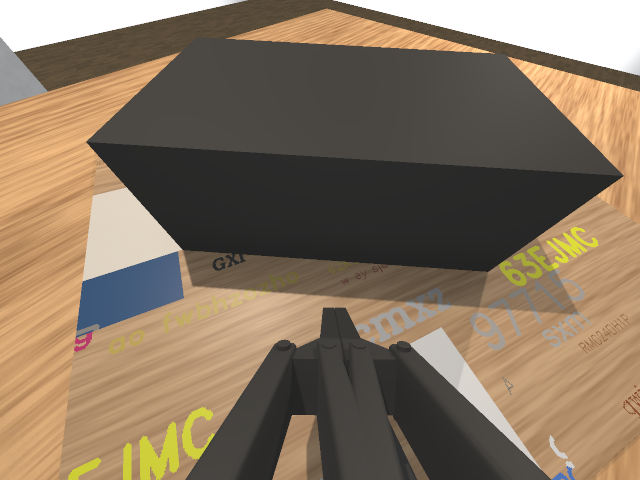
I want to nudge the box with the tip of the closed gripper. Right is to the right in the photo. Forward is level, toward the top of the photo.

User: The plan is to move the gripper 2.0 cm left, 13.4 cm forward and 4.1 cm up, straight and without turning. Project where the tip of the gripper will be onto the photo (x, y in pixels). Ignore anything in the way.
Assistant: (302, 109)

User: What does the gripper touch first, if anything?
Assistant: The box

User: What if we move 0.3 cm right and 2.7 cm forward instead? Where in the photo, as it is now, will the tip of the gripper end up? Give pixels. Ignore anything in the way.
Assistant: (338, 276)

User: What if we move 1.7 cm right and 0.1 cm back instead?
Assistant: (367, 327)

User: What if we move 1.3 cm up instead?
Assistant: (336, 318)
